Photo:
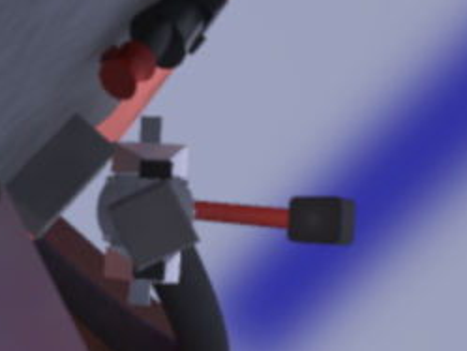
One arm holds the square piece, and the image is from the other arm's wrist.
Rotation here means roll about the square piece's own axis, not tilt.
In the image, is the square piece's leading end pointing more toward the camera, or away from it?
toward
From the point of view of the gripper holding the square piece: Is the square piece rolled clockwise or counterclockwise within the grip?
clockwise
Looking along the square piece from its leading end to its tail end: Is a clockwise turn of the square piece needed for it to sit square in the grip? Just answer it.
yes
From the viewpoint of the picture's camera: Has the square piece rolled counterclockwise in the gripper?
yes
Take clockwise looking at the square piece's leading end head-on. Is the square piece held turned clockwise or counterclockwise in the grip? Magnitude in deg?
counterclockwise, 30°
